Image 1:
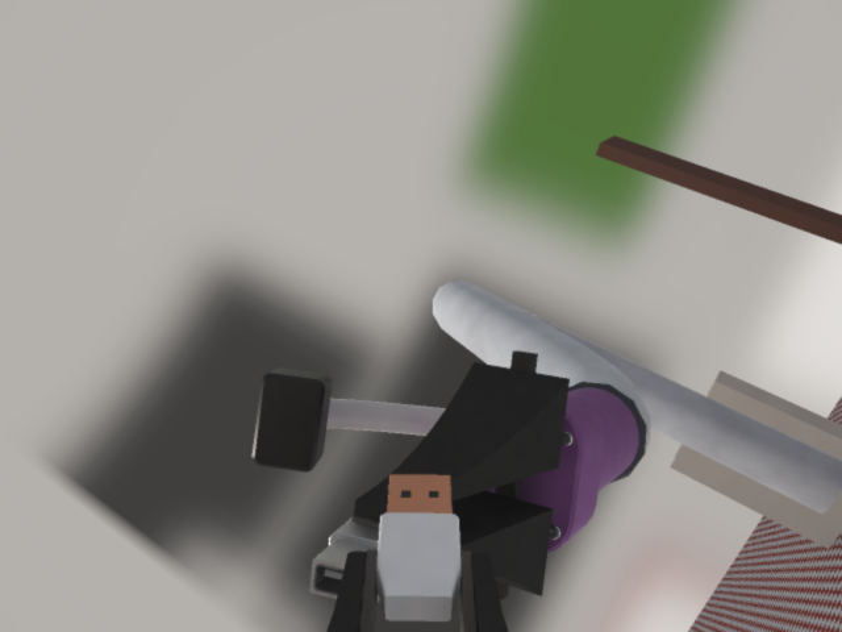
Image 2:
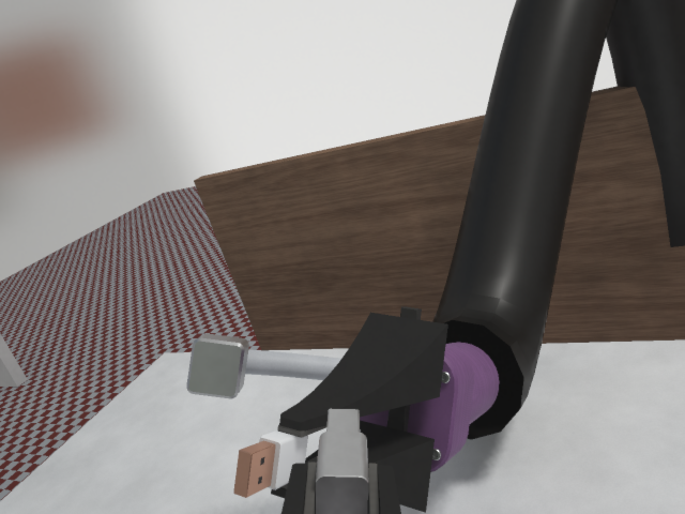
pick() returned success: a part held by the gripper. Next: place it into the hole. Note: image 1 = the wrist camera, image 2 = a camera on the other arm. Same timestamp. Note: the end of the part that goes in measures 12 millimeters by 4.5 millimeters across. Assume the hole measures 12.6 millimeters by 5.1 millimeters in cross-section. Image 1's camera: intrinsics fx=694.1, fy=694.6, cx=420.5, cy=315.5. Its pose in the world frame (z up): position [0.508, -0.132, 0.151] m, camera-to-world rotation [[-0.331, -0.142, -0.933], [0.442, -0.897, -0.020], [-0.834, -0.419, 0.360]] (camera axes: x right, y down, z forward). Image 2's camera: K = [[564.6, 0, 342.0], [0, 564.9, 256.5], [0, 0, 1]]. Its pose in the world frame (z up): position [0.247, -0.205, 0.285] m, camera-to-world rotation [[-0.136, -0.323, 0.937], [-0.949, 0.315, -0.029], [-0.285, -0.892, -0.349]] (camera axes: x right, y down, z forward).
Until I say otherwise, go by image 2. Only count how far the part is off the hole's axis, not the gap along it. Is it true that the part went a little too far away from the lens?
Yes
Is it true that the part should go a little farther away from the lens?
No
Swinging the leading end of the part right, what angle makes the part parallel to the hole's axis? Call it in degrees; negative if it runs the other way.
+28.3
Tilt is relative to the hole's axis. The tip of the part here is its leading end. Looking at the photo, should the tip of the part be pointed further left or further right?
It should be pointed further right.
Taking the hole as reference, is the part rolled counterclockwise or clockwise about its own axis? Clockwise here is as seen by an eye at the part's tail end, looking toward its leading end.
counterclockwise
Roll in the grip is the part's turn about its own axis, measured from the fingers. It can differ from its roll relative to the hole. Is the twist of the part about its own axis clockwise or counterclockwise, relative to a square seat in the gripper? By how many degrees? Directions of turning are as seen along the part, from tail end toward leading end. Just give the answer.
0.0°
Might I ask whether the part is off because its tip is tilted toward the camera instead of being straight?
Yes
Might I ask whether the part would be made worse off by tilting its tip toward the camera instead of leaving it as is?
Yes
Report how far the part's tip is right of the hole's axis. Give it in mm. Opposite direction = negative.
-24
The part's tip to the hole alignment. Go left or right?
right
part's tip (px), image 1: (420, 482)
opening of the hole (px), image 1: (343, 583)
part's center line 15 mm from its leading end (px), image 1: (419, 540)
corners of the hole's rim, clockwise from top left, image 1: (317, 565), (372, 578), (369, 601), (315, 588)
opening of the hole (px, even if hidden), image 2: (343, 436)
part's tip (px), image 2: (242, 473)
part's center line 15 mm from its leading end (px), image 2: (273, 460)
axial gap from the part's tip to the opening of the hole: 7 mm
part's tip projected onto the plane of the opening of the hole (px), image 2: (237, 490)
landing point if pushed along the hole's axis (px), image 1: (428, 474)
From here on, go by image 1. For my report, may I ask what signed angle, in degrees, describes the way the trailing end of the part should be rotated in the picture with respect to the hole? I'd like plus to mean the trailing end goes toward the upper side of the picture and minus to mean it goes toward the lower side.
+27.8°
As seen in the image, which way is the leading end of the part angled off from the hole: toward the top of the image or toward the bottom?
top
